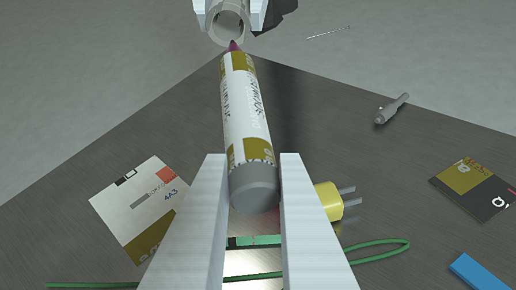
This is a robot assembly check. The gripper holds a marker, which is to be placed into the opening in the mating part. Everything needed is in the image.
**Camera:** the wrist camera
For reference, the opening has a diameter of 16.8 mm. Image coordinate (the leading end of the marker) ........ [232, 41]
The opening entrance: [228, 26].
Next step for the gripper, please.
Swing the marker's rear end 9° left and 3° closer to the camera, pivoting on its leading end. Move the marker 3.6 mm left and 2.5 mm closer to the camera. Then push it straight in.
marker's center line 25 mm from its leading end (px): [236, 68]
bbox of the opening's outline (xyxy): [212, 10, 243, 41]
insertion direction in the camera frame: [0.01, -0.66, 0.75]
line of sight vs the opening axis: 22°
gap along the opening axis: 11.1 mm
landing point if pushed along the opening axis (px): [233, 32]
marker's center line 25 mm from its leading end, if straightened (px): [228, 64]
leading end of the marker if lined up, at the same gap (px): [226, 34]
